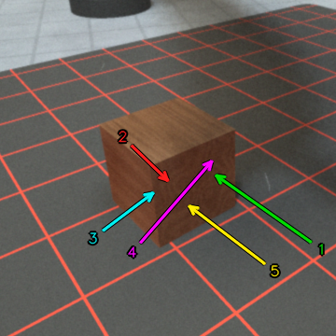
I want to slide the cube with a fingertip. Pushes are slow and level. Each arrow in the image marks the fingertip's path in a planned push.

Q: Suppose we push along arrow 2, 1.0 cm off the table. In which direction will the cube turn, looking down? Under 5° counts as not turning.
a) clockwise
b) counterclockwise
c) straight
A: c
